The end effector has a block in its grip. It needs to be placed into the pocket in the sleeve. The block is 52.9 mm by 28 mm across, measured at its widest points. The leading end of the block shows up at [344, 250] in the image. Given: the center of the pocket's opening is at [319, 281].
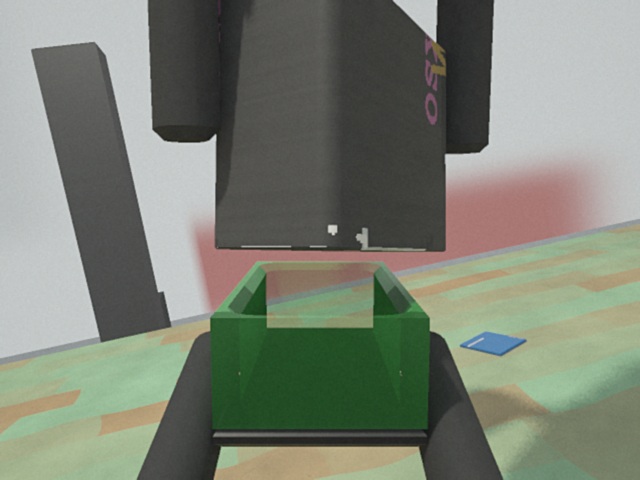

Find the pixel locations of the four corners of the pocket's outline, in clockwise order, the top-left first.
[267, 263], [372, 263], [405, 312], [234, 312]
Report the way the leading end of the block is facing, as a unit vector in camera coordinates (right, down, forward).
[-0.01, 1.00, -0.03]
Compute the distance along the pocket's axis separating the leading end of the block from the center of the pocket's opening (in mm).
8.4
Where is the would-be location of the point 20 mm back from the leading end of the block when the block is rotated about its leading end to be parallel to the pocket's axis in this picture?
[344, 157]
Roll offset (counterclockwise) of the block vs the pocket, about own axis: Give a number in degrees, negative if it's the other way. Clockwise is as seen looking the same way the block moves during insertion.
-34.6
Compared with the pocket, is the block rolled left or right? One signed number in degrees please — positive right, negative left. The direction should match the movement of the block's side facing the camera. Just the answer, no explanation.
-34.6
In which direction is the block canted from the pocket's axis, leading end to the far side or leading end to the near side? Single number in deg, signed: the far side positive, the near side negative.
-8.1
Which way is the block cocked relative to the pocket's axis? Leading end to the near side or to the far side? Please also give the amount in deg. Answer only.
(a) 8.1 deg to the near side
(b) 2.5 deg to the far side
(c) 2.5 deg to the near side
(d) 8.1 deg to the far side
a
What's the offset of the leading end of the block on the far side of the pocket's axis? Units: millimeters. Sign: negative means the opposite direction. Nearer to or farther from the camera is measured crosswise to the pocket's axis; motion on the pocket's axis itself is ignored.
-7.9
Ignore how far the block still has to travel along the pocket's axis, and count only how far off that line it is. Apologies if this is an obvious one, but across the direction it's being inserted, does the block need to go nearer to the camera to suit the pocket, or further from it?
further
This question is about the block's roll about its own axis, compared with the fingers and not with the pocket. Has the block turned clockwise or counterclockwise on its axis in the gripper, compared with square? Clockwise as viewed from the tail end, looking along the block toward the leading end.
counterclockwise
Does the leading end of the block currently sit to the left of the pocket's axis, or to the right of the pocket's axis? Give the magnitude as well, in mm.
5.5 mm right
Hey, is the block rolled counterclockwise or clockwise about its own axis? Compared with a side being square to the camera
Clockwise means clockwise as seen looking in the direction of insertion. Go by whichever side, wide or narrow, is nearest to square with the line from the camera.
clockwise
